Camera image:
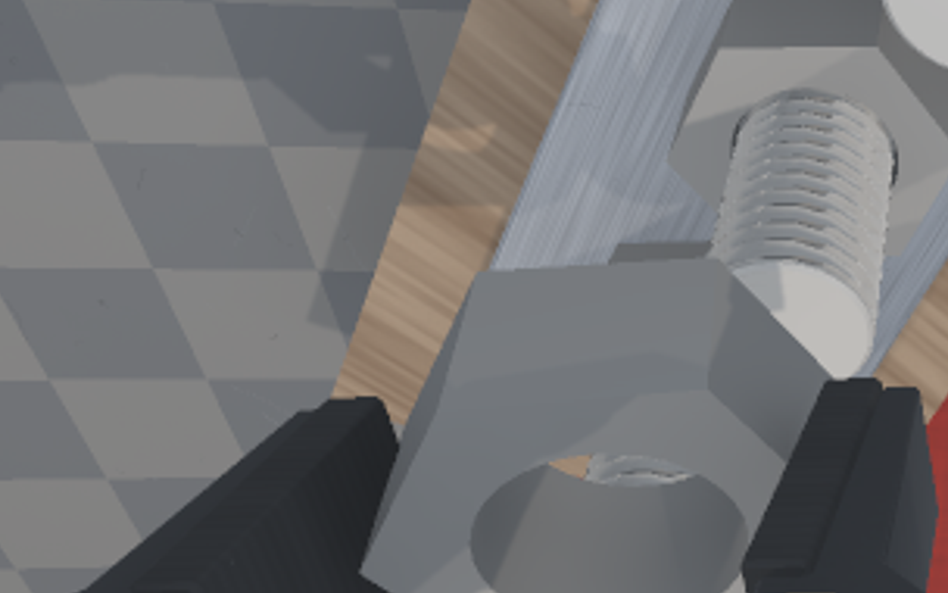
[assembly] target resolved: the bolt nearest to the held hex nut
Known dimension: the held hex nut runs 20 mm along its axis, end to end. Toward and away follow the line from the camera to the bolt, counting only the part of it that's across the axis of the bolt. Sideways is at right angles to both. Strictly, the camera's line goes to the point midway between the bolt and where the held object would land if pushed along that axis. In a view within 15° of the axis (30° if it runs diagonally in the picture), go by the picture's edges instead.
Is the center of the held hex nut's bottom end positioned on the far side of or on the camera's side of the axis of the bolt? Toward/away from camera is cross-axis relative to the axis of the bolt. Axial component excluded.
Camera's side

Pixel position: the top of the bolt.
(783, 334)

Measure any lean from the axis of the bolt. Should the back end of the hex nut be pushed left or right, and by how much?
Left, 6°

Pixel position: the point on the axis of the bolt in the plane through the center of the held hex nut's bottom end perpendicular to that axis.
(754, 495)

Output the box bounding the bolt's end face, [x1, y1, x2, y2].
[696, 270, 868, 394]

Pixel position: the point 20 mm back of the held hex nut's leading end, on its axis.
(614, 543)

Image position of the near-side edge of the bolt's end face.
(800, 272)

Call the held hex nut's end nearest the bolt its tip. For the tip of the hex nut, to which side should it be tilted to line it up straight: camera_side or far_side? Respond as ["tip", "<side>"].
["tip", "camera_side"]

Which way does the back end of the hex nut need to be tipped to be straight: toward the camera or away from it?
The back end needs to be tipped away from the camera.

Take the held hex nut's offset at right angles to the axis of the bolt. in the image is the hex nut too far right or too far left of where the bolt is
too far left

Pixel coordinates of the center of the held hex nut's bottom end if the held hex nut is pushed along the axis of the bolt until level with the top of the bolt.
(678, 245)

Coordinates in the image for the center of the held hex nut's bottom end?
(632, 404)

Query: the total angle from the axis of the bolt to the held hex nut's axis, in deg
6 degrees

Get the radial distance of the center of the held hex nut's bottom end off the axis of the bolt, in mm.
18.4 mm
